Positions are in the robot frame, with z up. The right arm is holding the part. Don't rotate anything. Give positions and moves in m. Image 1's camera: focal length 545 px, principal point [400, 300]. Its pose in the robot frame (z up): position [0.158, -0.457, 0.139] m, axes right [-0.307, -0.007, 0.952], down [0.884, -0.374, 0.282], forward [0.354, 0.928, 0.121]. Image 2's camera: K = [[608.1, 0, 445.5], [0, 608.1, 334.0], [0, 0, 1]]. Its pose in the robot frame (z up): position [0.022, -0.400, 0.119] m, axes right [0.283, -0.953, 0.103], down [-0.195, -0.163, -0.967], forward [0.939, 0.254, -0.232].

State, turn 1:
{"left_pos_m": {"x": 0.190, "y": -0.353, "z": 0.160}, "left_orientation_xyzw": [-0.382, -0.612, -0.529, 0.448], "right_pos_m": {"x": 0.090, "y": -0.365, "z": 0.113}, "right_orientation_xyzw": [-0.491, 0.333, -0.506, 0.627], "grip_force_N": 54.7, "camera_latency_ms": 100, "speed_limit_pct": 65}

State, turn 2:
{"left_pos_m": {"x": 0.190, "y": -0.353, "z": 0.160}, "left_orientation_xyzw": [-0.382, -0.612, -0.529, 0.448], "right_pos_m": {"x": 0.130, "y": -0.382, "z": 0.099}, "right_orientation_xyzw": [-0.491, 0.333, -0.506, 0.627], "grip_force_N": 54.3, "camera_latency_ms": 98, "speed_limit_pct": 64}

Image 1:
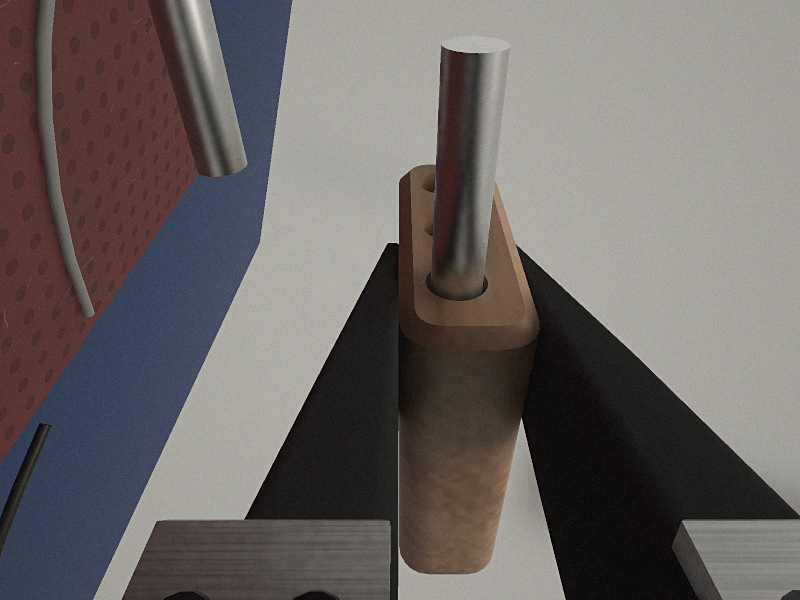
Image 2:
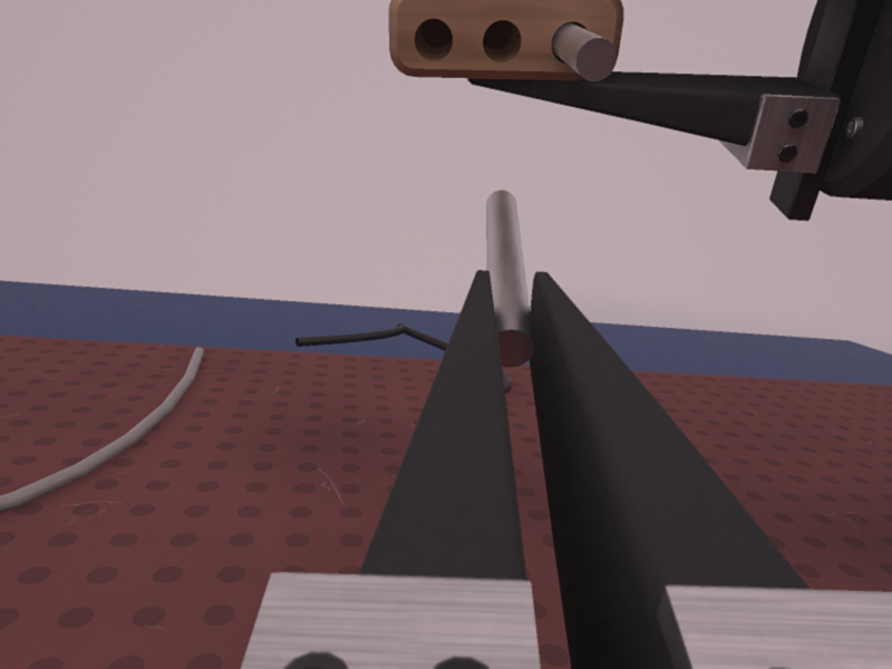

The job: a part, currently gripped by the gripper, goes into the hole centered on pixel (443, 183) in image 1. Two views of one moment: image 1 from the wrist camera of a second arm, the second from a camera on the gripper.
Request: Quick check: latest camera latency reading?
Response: 98 ms

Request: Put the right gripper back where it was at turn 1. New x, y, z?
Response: {"x": 0.090, "y": -0.365, "z": 0.113}

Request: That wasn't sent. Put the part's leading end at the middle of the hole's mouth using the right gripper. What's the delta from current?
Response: {"x": -0.005, "y": 0.020, "z": 0.037}
